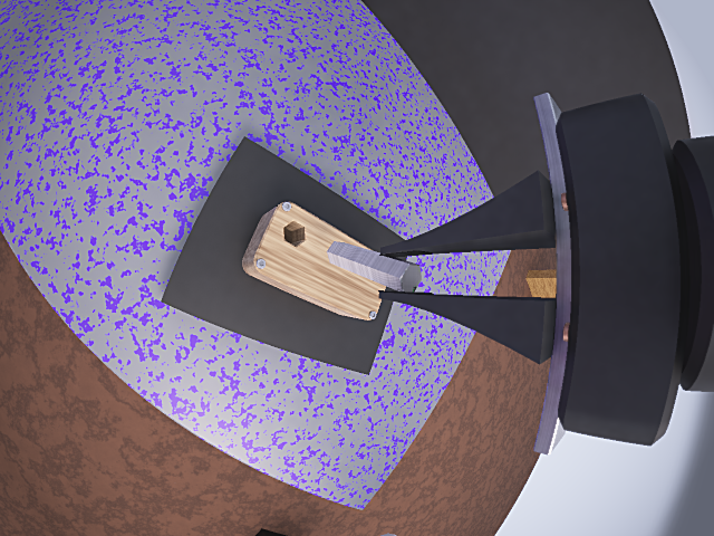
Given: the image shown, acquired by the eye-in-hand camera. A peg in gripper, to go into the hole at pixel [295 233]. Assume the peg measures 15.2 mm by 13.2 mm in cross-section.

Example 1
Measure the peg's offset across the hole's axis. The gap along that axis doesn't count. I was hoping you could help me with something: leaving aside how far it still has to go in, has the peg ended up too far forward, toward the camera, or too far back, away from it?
back

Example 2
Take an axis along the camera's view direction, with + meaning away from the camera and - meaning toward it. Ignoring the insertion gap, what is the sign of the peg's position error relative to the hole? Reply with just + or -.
+

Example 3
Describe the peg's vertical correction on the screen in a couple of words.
Move it up

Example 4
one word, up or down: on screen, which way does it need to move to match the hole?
up

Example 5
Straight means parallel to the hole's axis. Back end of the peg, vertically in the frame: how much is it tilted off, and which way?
15°, down

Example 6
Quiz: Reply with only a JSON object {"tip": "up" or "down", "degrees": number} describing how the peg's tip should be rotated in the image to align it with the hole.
{"tip": "down", "degrees": 15}

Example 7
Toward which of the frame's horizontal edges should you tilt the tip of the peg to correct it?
Toward the bottom edge

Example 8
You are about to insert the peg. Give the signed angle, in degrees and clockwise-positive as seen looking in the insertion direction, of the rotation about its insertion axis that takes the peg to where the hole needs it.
+21°

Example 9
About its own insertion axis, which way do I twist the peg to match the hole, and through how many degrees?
Clockwise, through 21 degrees.
